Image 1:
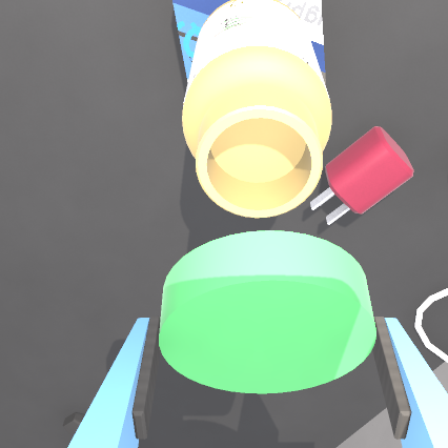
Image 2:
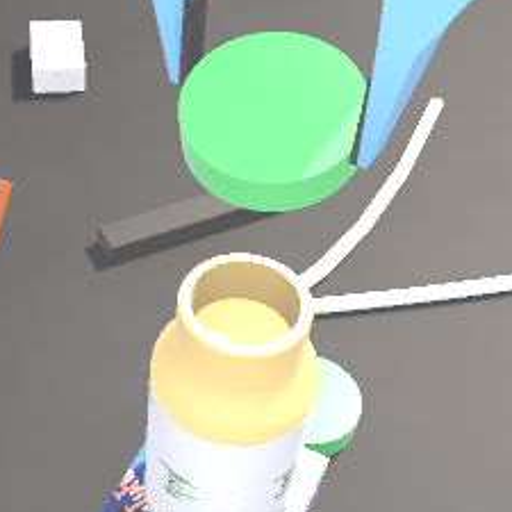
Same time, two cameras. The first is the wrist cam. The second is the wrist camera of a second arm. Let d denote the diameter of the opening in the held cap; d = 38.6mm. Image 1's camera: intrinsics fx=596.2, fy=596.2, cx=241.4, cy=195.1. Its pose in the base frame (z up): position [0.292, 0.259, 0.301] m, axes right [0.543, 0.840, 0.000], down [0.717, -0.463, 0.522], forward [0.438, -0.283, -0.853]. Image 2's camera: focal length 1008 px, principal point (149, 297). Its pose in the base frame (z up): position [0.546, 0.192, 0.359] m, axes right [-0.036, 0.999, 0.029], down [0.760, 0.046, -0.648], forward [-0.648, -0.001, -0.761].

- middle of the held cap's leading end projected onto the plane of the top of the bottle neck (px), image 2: (246, 298)
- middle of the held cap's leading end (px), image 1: (264, 295)
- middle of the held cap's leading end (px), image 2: (272, 135)
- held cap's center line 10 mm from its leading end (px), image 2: (273, 108)
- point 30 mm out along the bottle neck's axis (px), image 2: (257, 225)
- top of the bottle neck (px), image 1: (259, 166)
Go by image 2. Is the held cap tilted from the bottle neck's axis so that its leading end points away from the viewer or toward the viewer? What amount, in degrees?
away, 14 degrees
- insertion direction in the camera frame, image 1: [0.00, -0.52, 0.85]
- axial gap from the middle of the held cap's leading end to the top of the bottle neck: 58.5 mm
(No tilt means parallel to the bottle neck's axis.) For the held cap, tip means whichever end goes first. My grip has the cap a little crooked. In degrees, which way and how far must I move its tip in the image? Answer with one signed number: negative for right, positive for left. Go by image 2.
5°
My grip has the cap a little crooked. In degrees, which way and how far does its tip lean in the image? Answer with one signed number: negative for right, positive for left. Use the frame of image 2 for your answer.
-5°
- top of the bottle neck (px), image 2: (245, 301)
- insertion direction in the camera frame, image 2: [-0.03, 0.65, 0.76]
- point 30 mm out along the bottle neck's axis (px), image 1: (262, 223)
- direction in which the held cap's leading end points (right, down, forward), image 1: [-0.02, -0.72, 0.69]
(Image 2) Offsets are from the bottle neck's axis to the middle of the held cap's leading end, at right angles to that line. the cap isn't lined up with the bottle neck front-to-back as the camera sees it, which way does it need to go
forward, toward the camera
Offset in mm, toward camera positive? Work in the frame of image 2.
-1.2 mm
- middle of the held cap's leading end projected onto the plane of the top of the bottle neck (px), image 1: (258, 162)
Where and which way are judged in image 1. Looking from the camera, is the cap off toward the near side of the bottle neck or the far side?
Near side
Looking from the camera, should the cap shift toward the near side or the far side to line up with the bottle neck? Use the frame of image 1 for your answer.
Far side
